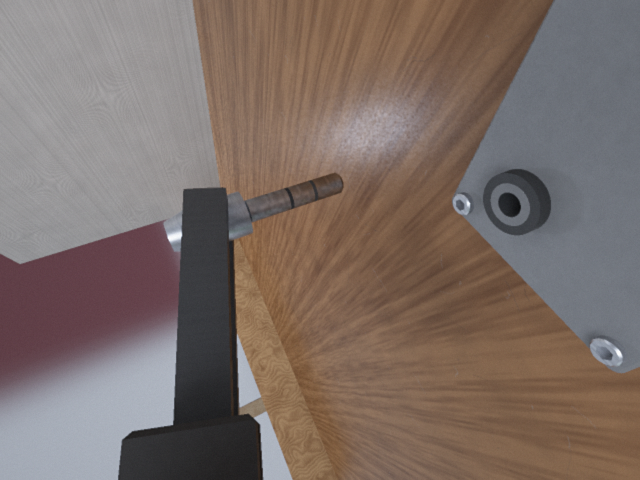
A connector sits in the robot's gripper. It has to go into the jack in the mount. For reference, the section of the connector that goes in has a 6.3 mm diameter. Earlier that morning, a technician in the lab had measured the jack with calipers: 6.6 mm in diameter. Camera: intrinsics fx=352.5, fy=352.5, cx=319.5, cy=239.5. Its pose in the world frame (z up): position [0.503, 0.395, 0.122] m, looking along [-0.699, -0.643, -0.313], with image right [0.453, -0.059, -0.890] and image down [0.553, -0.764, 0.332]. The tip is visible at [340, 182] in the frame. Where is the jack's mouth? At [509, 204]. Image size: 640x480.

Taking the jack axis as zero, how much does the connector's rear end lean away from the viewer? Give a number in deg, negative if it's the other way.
0.0

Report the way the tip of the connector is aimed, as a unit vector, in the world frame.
[0.00, 0.00, -1.00]

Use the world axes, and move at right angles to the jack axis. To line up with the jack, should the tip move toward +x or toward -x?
+x

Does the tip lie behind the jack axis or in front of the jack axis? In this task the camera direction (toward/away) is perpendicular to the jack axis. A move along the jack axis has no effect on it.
Behind

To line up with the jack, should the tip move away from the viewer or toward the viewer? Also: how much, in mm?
28.1 mm toward

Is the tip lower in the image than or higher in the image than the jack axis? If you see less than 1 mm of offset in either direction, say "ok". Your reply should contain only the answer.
Higher

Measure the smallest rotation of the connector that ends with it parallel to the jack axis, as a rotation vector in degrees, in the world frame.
[0, 0, 0]

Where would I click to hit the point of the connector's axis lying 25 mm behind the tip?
[262, 207]

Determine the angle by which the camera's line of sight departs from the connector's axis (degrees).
65.6

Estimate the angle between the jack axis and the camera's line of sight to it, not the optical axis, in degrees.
43.7

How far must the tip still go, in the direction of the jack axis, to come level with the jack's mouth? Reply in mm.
29.3 mm

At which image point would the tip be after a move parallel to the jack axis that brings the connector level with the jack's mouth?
[417, 156]

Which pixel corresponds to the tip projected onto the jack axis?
[416, 243]
